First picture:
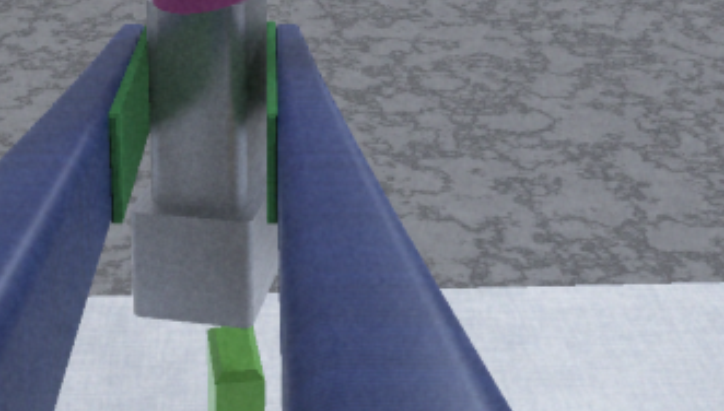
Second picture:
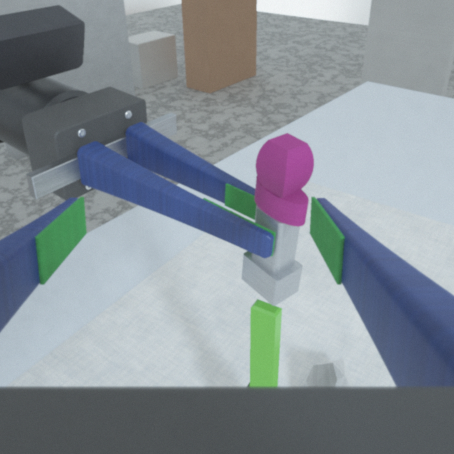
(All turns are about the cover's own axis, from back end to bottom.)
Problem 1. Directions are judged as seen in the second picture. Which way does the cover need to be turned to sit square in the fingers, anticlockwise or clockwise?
Anticlockwise

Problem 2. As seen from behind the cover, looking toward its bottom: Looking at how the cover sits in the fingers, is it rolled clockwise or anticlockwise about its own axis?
Clockwise

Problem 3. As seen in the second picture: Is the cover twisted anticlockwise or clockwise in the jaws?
Clockwise
